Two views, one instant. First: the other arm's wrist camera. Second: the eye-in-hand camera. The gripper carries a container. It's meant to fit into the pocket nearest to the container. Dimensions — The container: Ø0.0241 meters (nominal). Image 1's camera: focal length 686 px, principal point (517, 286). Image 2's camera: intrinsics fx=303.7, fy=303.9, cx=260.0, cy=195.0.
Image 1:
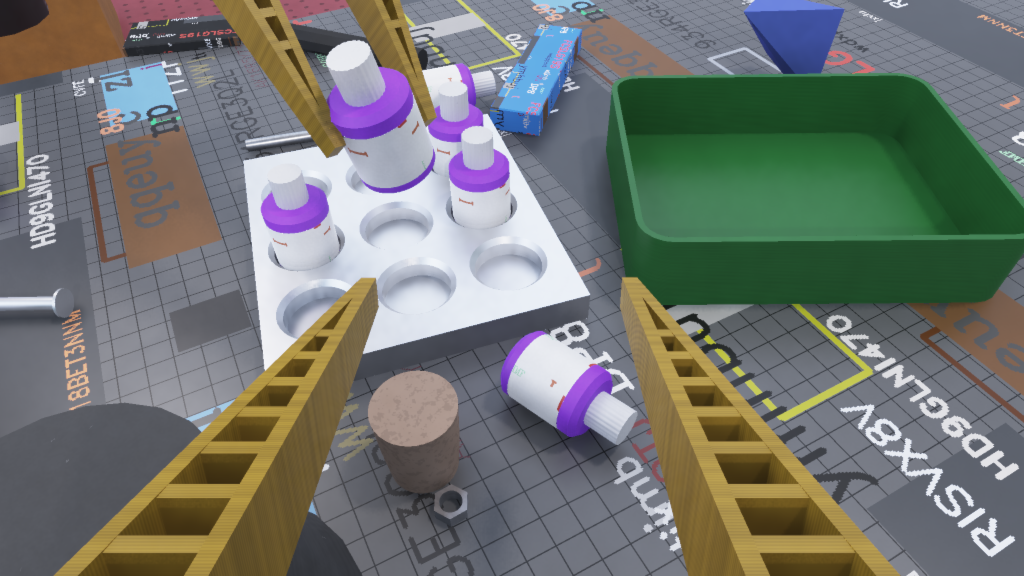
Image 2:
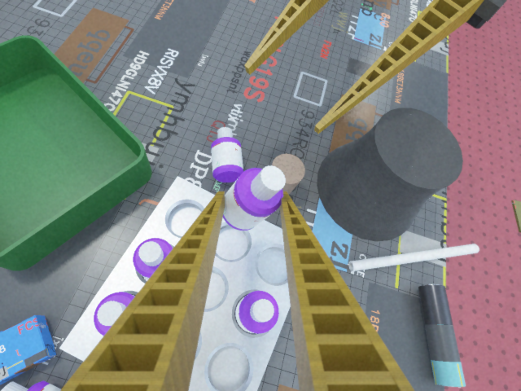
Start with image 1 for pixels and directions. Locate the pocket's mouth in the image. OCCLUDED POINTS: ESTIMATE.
(416, 284)

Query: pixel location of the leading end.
(399, 168)

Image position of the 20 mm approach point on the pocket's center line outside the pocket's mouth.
(409, 244)

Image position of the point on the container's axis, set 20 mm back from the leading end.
(377, 120)

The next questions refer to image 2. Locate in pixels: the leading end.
(240, 210)

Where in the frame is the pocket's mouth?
(230, 241)

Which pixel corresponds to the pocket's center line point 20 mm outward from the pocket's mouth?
(233, 233)

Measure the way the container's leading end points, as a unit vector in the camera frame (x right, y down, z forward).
[-0.40, 0.38, 0.83]

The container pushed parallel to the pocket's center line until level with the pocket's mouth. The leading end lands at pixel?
(232, 237)

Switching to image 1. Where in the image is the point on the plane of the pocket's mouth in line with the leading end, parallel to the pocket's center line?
(419, 289)

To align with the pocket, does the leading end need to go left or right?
Left

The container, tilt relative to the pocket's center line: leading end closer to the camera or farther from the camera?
Farther

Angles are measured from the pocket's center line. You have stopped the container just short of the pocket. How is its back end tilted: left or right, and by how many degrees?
Left, 11°

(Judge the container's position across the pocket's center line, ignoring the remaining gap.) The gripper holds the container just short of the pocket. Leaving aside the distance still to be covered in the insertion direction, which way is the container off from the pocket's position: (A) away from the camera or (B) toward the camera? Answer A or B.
B

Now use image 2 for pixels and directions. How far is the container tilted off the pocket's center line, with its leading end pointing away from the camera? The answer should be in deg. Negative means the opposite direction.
-4

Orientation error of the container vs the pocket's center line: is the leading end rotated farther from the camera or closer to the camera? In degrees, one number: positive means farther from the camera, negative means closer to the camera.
-4

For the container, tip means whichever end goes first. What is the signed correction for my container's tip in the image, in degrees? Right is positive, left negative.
13°

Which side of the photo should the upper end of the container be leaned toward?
The left.
